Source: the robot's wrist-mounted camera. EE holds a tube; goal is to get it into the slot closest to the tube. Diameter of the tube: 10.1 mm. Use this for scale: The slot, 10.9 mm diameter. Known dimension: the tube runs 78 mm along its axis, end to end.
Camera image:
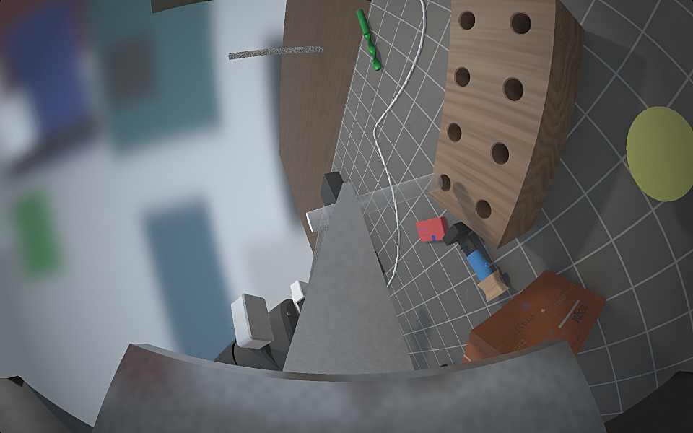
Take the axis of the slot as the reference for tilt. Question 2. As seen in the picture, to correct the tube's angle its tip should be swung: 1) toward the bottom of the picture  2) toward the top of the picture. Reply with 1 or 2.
1

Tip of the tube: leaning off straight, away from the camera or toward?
Toward

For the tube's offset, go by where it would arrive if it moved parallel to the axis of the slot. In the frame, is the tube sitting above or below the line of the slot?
Above

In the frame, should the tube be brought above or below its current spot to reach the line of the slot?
Below

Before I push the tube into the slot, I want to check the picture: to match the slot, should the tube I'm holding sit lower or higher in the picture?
lower

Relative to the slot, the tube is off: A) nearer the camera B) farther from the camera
A

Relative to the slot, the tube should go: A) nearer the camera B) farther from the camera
B

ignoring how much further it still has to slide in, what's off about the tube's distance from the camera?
it's too close
